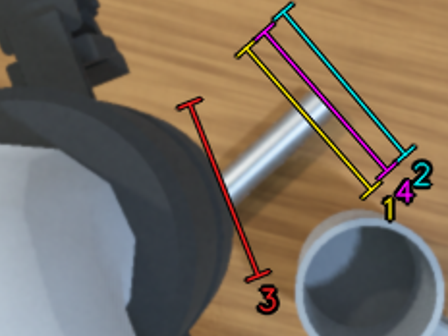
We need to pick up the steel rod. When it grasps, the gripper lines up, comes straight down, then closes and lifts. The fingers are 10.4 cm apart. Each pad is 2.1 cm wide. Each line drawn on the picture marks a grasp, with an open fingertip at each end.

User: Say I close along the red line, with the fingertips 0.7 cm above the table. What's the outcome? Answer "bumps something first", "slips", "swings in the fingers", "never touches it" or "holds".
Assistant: holds
